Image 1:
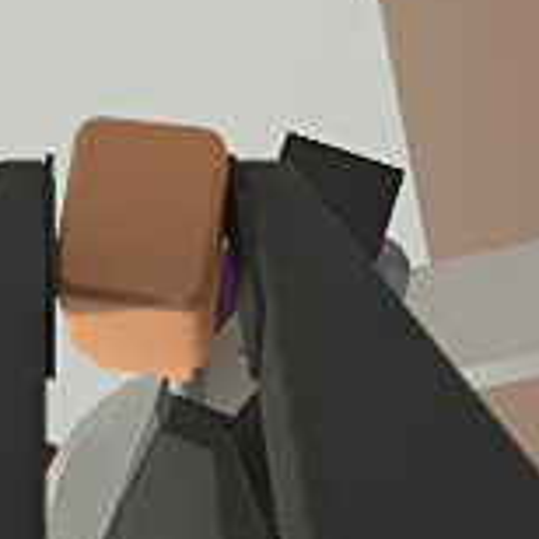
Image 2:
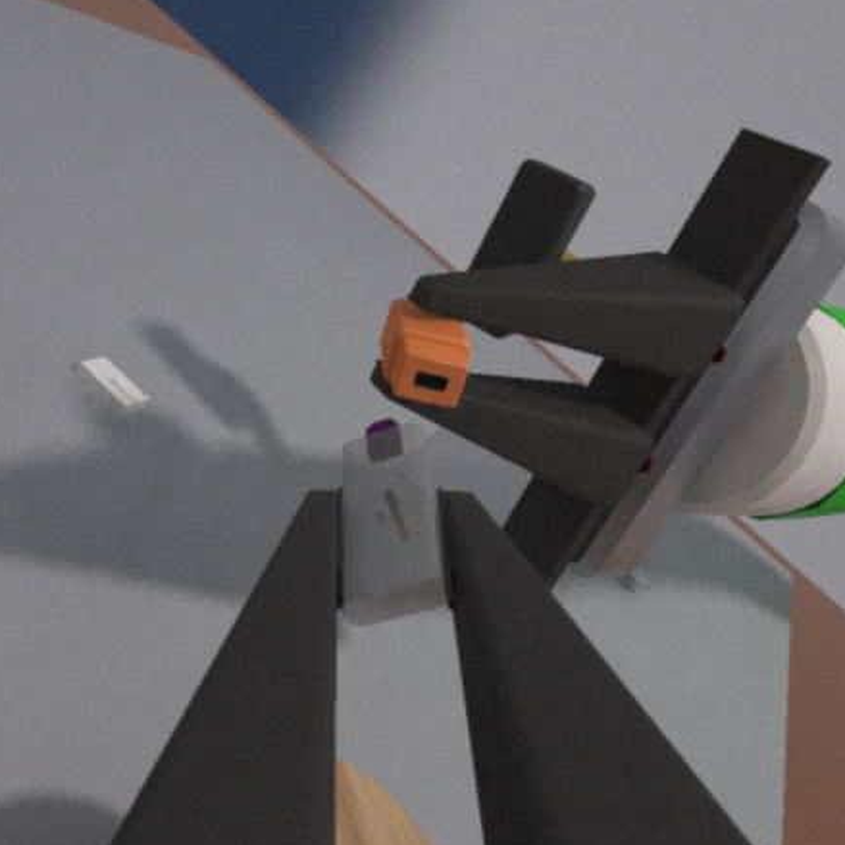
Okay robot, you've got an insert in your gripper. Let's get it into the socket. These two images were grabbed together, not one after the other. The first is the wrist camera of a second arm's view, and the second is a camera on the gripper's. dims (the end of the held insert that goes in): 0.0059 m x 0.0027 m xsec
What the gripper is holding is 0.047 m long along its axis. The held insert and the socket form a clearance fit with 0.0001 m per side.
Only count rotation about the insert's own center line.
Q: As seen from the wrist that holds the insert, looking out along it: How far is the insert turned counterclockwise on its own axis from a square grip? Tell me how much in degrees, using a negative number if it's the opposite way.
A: 20

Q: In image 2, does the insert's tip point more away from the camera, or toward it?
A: Away
